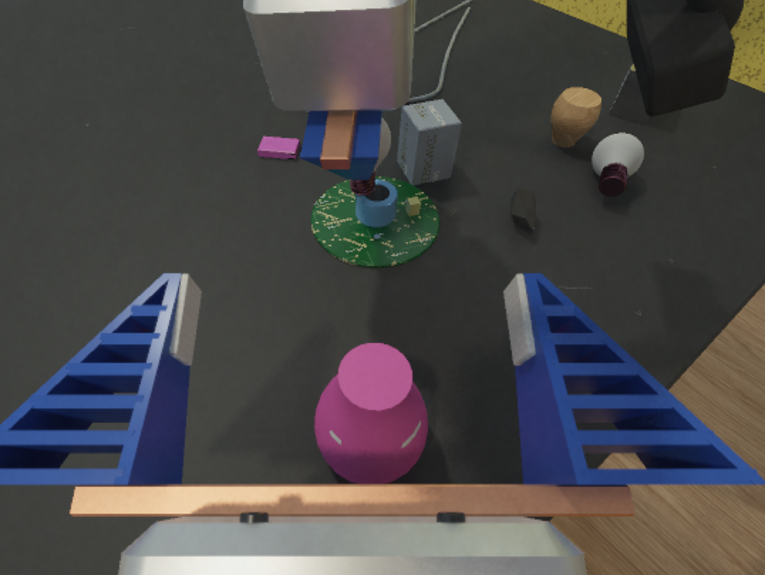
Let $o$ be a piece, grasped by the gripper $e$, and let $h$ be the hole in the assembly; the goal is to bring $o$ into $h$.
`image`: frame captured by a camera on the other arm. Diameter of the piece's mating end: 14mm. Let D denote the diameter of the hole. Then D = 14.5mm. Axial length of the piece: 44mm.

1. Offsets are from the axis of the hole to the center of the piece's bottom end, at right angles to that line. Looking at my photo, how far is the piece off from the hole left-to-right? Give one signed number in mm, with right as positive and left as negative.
-7.9 mm
